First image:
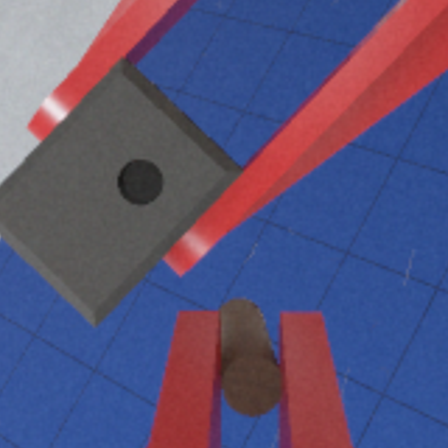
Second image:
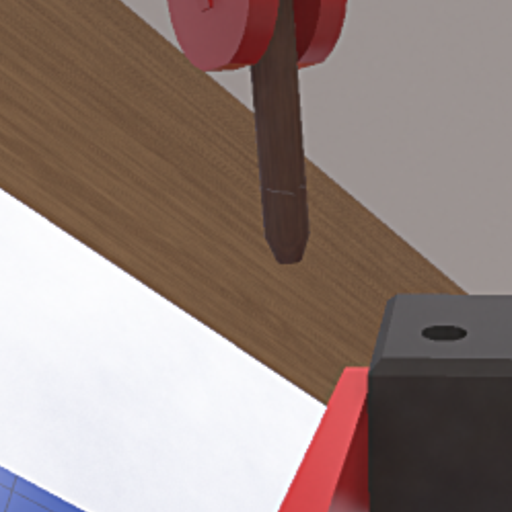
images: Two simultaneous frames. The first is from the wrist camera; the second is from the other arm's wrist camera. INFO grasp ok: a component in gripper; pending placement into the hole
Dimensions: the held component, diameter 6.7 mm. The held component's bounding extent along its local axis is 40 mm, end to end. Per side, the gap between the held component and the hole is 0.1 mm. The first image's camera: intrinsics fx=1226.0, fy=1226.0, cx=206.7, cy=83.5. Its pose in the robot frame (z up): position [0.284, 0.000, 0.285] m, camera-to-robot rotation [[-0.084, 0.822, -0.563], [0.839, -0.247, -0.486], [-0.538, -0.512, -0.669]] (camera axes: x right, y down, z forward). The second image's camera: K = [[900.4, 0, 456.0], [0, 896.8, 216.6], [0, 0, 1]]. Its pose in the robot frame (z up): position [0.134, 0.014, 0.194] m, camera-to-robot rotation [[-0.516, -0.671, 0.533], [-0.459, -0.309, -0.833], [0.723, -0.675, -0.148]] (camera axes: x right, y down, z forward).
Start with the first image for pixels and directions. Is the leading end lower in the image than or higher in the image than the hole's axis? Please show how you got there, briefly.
Leading end at (238, 316), hole at (140, 182)
Gap along the axis ≈ 9.8 mm
Pushed straight in, it lands at (237, 306)
Its miss has a component of 124.5 px down in the image
Scale that way ≈ 6.76 px/mm
Offset = 124.5 / 6.76 = 18.4 mm
=> Lower
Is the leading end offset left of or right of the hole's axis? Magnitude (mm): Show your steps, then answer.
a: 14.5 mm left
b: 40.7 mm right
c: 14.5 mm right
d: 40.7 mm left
Leading end at (238, 316), hole at (140, 182)
Gap along the axis ≈ 9.8 mm
Pushed straight in, it lands at (237, 306)
Its miss has a component of 97.5 px right
Scale that way ≈ 6.73 px/mm
Offset = 97.5 / 6.73 = 14.5 mm
=> c
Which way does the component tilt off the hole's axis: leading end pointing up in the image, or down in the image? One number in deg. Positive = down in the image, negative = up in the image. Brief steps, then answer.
Leading end at (238, 316)
30 mm back along its center line: (248, 365)
If it were straight, that would be at (241, 355)
The difference has a component of 10.2 px down in the image
At about 8.72 px/mm, that's 10.2 / 8.72 = 1.2 mm
Its rear end leans asin(1.2 / 30) = 2° that way, so its leading end points up in the image
=> -2
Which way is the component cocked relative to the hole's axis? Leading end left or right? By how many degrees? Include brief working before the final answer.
Leading end at (238, 316)
30 mm back along its center line: (248, 365)
If it were straight, that would be at (241, 355)
The difference has a component of 7.3 px right
At about 8.65 px/mm, that's 7.3 / 8.65 = 0.8 mm
Its rear end leans asin(0.8 / 30) = 2° that way, so its leading end points left
=> Left, 2 degrees
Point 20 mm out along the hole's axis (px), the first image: (129, 188)
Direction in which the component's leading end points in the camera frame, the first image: [-0.01, 0.00, 1.00]
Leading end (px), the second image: (289, 261)
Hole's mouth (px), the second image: (444, 333)
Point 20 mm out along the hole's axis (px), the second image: (445, 200)
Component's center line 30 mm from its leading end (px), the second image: (273, 57)
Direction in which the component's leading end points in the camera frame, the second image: [0.04, 0.98, 0.21]
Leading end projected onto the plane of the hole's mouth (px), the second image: (291, 323)
